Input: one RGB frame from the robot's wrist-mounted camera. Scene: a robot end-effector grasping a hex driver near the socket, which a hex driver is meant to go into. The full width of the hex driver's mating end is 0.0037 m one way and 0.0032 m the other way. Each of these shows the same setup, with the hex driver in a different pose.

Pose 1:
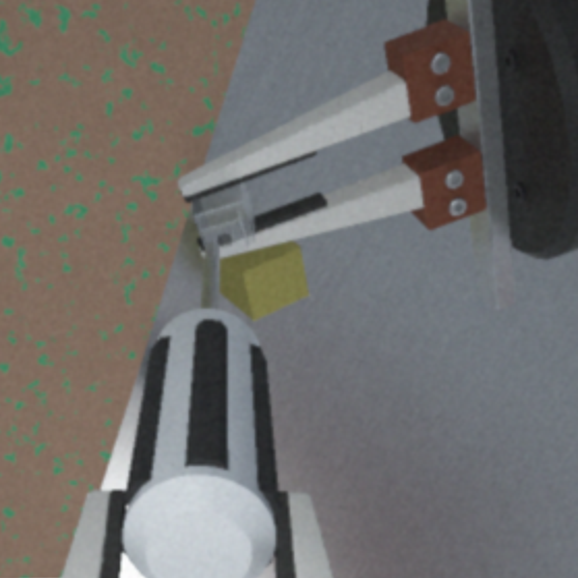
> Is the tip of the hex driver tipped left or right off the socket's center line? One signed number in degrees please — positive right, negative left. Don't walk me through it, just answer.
1
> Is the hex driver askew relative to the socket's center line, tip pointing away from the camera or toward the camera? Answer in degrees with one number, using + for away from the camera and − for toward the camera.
12
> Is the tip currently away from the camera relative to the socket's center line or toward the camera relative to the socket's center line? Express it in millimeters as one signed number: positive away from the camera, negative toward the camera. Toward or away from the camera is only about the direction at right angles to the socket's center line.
-1.7
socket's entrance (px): (224,240)
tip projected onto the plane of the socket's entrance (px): (212,234)
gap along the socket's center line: 6.7 mm

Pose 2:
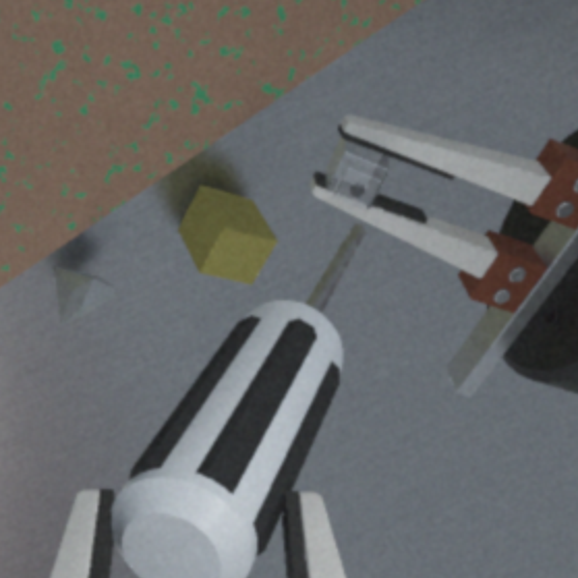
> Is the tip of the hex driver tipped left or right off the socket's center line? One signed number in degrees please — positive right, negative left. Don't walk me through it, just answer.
11
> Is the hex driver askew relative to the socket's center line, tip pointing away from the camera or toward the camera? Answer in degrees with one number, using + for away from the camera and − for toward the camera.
6
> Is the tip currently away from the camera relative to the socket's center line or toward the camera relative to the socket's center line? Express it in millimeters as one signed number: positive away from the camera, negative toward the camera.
-2.9
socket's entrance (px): (357,190)
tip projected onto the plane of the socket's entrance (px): (357,179)
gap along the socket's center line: 29.5 mm

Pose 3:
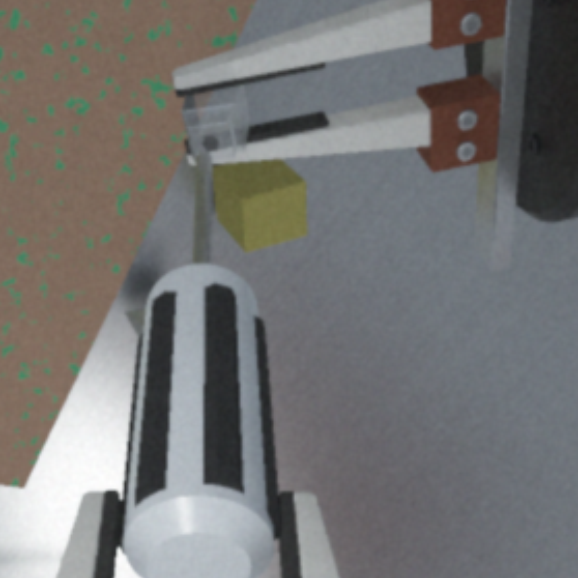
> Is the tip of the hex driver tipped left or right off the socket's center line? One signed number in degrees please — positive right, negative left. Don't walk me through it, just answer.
-5
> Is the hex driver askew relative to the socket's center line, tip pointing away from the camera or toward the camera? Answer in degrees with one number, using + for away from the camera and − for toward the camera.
4
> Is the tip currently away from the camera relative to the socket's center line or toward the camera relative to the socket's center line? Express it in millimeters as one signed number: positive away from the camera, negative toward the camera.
1.0
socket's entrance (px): (210,143)
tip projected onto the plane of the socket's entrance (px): (206,146)
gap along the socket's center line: 5.1 mm

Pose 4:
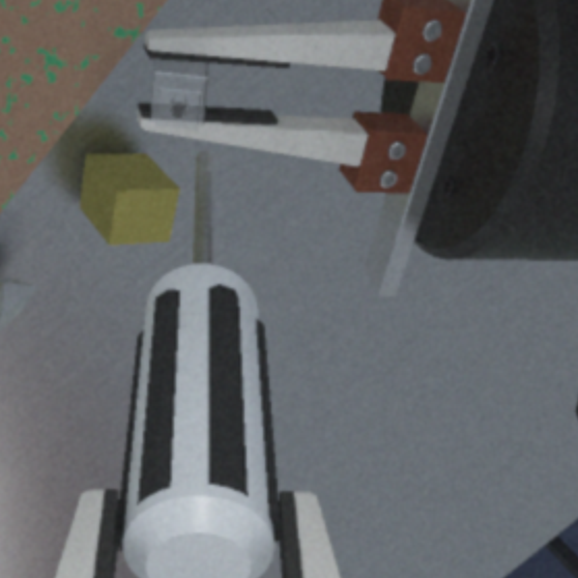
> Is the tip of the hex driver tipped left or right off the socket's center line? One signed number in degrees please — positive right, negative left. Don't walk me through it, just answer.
1
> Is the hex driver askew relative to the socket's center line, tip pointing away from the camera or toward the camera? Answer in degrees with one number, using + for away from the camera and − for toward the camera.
0
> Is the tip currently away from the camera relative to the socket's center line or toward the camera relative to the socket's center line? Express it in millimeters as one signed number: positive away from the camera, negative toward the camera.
5.9
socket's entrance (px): (178,109)
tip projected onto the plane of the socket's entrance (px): (203,135)
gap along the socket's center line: 12.0 mm

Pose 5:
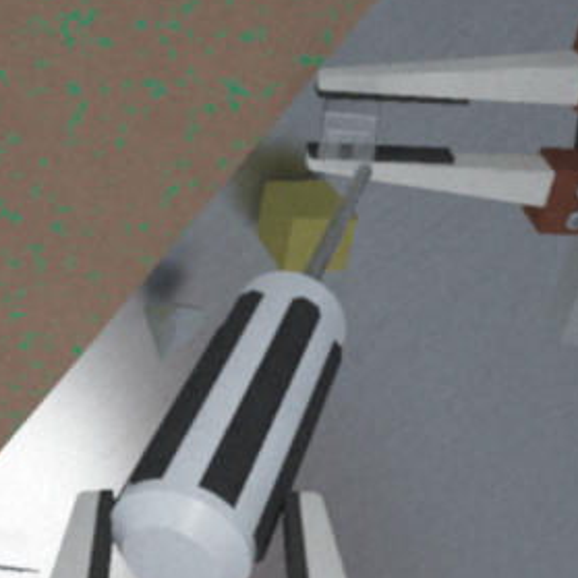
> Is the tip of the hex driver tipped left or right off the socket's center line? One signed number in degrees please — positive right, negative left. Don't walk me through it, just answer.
9
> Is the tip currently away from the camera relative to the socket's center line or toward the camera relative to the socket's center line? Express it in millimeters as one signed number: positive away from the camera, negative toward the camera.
2.5
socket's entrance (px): (346,151)
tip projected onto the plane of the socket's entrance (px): (365,164)
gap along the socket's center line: 3.1 mm

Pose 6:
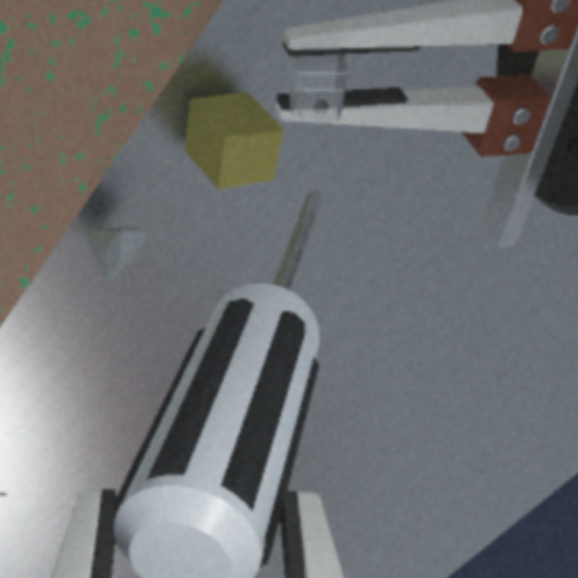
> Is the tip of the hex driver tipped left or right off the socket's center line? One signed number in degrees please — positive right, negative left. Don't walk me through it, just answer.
10
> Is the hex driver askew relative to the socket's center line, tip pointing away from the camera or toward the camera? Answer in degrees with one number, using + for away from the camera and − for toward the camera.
15
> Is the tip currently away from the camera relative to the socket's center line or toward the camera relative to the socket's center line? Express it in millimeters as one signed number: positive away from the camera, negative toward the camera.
4.5
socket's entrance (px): (321,107)
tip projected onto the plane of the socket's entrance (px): (305,126)
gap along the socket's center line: 30.0 mm

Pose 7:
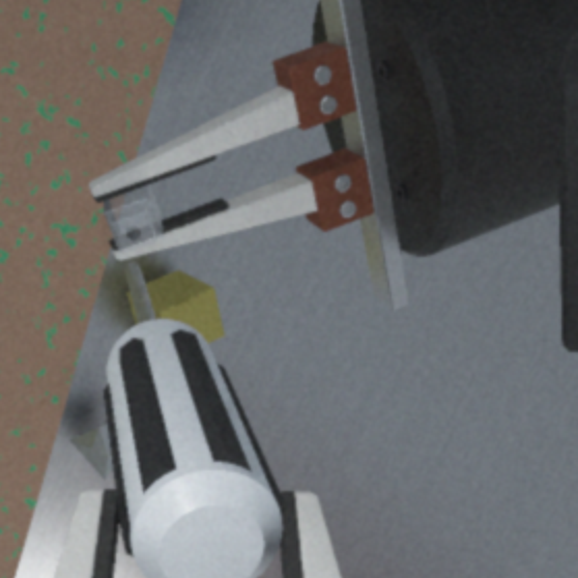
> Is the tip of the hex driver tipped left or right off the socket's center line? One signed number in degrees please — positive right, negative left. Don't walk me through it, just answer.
-4
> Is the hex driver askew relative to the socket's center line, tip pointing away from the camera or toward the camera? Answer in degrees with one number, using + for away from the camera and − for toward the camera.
7
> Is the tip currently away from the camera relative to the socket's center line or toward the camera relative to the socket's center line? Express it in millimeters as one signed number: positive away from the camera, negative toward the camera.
-1.3
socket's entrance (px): (133,233)
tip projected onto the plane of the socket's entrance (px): (131,228)
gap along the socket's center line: 25.3 mm

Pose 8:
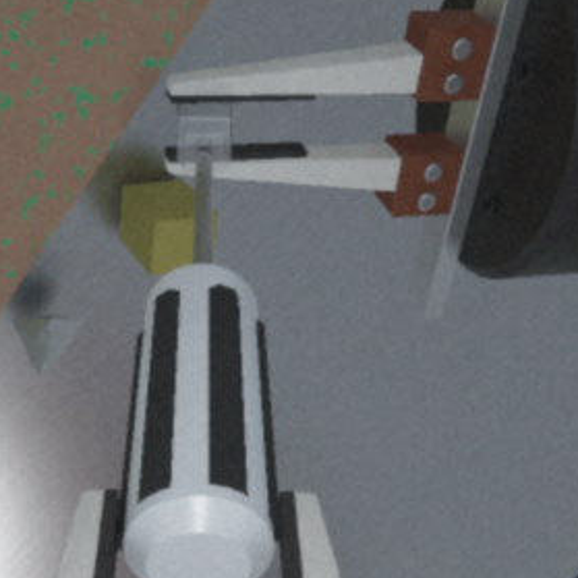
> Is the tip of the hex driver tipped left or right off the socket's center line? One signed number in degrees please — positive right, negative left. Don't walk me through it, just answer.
0
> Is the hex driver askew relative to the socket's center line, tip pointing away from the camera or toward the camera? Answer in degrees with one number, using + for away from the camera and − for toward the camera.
0
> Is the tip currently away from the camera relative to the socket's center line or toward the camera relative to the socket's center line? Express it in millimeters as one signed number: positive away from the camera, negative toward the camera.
0.0
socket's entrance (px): (204,153)
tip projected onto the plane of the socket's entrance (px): (204,153)
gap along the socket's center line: 2.0 mm
